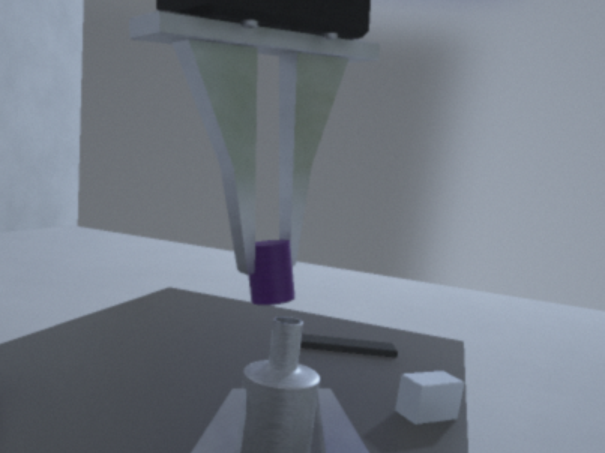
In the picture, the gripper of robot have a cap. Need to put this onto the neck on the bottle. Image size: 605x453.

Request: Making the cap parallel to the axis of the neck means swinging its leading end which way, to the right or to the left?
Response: Left

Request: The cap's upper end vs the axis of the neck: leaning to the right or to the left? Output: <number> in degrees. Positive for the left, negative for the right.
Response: 12

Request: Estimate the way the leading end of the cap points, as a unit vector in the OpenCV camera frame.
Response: [0.09, 0.97, 0.22]

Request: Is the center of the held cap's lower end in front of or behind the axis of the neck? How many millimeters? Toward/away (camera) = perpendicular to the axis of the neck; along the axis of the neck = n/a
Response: Unclear from this view: probably between 5.0 mm in front and 6.0 mm behind. A closer look or another angle would help.

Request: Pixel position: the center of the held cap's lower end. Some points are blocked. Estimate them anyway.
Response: [273, 300]

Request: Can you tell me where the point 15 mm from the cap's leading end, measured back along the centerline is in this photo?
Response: [269, 261]

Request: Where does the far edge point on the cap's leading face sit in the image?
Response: [274, 295]

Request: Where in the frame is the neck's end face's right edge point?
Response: [303, 322]

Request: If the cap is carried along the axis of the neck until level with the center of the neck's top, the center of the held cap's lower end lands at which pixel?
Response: [271, 320]

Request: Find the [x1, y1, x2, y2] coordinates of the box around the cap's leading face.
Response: [251, 295, 295, 305]

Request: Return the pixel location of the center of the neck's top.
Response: [288, 320]

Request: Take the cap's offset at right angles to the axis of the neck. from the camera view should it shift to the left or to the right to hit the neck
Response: to the right

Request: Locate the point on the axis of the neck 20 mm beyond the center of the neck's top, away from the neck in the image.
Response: [294, 270]

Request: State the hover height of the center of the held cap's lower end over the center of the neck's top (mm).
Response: 8.1

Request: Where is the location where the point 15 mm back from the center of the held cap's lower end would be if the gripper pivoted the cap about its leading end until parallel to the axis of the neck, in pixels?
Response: [277, 262]
